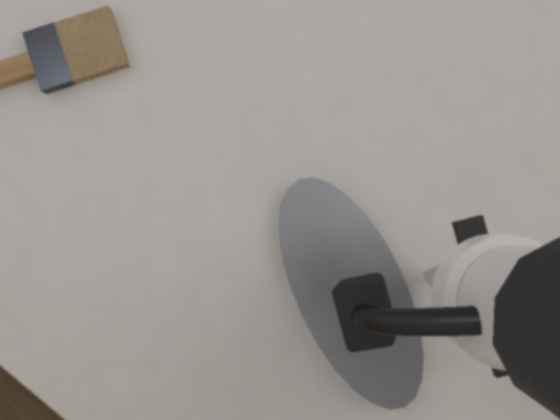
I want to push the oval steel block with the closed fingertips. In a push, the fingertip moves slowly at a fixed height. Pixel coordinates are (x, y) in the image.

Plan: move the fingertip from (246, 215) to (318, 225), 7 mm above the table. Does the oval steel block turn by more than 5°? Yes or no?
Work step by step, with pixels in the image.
In the image, it goes mostly right.
The center of mass is at (349, 290).
The push's line passes above the center of mass.
Pushing right, above the center of mass, turns it clockwise.
Answer: Yes
